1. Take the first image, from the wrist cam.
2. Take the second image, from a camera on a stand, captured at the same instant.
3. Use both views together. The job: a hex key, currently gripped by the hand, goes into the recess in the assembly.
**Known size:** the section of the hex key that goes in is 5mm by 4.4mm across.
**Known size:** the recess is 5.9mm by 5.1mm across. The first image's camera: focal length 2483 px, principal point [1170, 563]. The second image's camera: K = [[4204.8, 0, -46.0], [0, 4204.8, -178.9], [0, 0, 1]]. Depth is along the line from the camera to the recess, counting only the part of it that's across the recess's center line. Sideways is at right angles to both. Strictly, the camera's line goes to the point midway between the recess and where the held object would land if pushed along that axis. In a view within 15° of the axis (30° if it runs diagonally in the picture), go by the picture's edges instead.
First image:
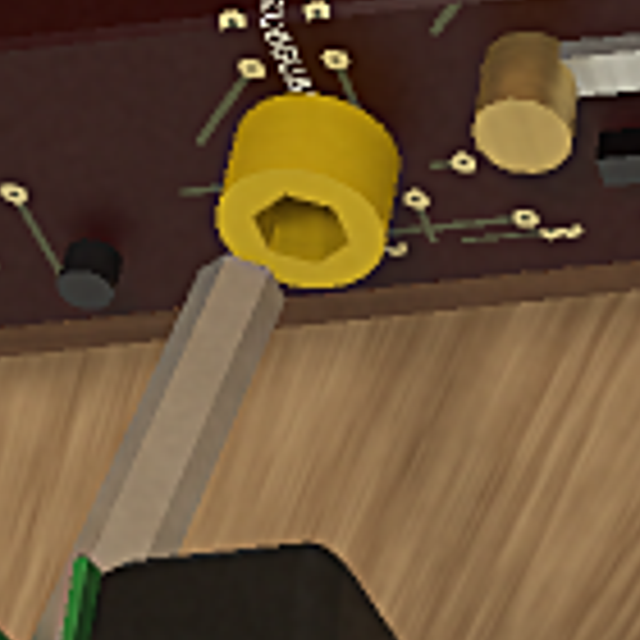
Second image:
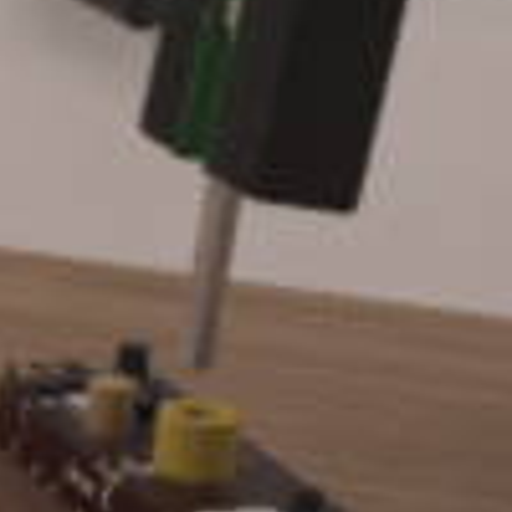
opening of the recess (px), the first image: [301, 230]
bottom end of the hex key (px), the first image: [244, 280]
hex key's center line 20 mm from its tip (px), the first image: [131, 539]
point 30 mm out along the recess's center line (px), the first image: [218, 607]
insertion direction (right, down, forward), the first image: [-0.07, -0.77, 0.63]
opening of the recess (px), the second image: [199, 412]
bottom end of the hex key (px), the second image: [193, 364]
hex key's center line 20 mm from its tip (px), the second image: [220, 211]
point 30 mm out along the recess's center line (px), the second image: [223, 171]
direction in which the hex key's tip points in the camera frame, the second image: [-0.14, 0.95, 0.29]
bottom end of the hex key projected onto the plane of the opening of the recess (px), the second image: [188, 417]
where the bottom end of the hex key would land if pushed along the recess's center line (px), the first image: [262, 206]
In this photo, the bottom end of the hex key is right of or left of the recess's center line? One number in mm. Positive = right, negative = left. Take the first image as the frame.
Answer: -2.5
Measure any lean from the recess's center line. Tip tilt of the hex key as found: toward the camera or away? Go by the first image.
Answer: As found, the tip is tilted 4.2° toward the camera.
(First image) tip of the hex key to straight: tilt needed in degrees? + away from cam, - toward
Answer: +4.2°
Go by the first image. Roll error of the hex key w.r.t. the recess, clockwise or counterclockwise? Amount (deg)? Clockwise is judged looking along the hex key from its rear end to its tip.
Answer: 0.0°
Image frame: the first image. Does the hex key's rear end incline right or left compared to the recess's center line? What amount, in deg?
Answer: left, 7.5°
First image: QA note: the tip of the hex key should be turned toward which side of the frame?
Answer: Left
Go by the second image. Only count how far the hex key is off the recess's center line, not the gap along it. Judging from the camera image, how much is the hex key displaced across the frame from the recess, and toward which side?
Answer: 1.2 mm toward the left
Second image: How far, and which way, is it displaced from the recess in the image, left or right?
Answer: 1.2 mm left
